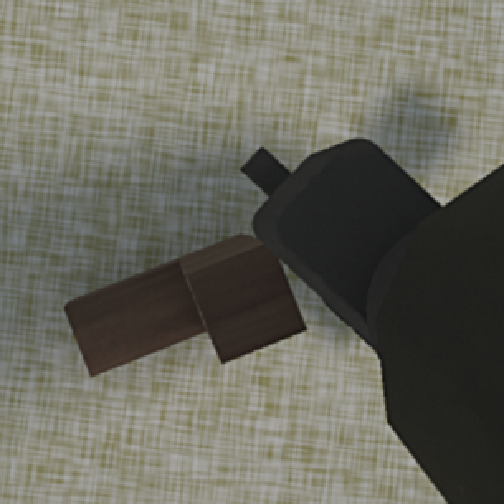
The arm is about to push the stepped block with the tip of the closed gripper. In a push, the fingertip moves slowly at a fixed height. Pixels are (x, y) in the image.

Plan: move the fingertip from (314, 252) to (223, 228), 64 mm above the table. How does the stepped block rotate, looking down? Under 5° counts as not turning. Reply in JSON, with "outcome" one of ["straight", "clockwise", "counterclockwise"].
{"outcome": "counterclockwise"}

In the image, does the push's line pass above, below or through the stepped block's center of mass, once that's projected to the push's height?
Above it

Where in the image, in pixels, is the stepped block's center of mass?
(201, 297)

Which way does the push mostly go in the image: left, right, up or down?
left
